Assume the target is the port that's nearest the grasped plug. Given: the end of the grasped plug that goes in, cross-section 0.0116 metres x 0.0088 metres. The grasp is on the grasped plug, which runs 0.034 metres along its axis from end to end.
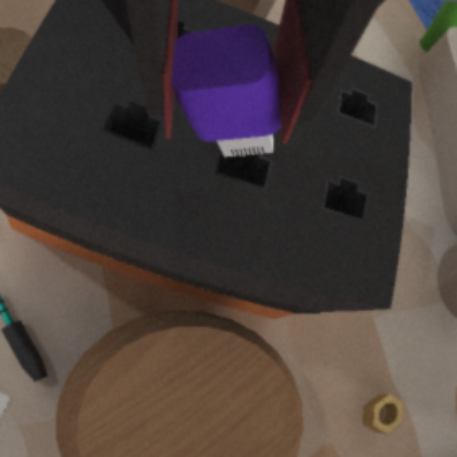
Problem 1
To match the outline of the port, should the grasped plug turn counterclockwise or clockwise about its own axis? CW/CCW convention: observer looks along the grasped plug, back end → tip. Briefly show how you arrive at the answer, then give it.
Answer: Across its tip, its midline runs from (224,144) to (273,140)
Matched to the port, that would run from (225,139) to (272,145)
So it's rolled about 15° counterclockwise
Answer: Clockwise
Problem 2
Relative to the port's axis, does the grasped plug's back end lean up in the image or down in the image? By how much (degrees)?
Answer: 7° up
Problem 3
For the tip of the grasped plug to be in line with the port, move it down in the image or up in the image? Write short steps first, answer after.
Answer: Tip at (248,142), port at (244,166)
Gap along the axis ≈ 7.5 mm
Pushed straight in, it lands at (239,152)
Its miss has a component of 13.9 px up in the image
Scale that way ≈ 3.77 px/mm
Offset = 13.9 / 3.77 = 3.7 mm
Answer: Down
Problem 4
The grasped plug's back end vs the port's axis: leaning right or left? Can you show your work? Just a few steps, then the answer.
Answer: Tip at (248,142)
30 mm back along its center line: (223,69)
If it were straight, that would be at (302,84)
The difference has a component of 71.1 px left
At about 5.2 px/mm, that's 71.1 / 5.2 = 13.7 mm
Its back end leans asin(13.7 / 30) = 27° that way, so its tip points right
Answer: Left
